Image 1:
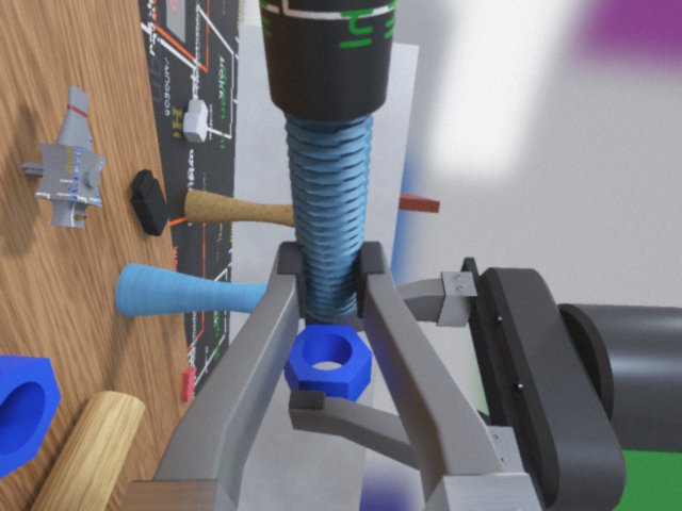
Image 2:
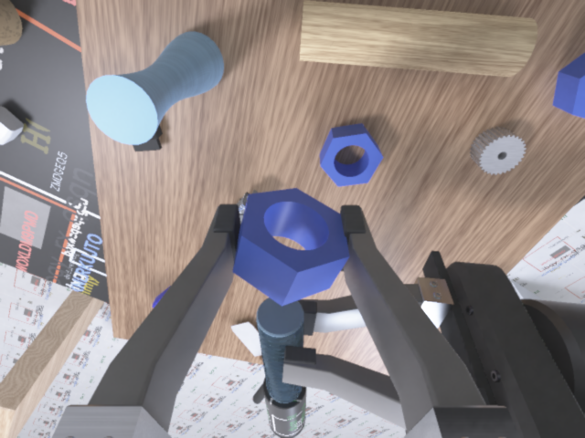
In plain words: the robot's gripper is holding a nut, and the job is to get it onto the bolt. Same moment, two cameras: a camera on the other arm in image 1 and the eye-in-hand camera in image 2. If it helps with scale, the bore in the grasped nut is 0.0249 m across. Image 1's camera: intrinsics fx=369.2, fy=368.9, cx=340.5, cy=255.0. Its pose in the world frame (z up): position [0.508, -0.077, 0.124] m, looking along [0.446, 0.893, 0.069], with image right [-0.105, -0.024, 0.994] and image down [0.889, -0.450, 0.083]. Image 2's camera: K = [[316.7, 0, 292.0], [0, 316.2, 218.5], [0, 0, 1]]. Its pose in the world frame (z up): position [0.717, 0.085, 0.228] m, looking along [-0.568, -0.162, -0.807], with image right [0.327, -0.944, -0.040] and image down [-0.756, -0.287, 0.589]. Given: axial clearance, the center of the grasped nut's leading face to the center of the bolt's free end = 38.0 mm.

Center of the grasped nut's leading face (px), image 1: (326, 350)
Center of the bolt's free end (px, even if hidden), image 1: (330, 299)
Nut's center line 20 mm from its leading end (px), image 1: (327, 379)
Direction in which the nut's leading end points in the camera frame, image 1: [0.01, -0.87, -0.49]
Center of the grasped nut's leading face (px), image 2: (282, 258)
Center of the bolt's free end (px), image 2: (279, 313)
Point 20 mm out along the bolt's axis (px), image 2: (278, 288)
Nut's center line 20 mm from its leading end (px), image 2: (296, 224)
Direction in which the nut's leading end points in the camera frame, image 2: [-0.28, 0.71, 0.65]
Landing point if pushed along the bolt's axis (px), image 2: (285, 310)
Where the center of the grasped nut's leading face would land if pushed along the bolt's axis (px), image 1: (326, 303)
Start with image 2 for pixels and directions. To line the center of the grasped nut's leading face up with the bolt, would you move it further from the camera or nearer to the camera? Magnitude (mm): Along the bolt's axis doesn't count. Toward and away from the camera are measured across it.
Nearer, 1 mm
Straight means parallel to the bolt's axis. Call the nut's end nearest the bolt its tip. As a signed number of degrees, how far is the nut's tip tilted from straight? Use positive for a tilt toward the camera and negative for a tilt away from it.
-3°
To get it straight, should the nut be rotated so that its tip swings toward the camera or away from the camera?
Toward the camera
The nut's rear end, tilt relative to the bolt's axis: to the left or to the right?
Right
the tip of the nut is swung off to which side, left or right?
left
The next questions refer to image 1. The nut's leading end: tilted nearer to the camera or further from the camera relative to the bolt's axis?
Further
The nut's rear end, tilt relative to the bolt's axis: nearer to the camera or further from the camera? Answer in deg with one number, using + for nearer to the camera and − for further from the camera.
17
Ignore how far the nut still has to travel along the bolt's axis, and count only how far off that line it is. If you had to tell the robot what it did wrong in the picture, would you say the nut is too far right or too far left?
I'd say it's too far left.
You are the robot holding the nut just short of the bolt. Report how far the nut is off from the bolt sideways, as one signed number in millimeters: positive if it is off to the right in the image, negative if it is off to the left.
-2 mm
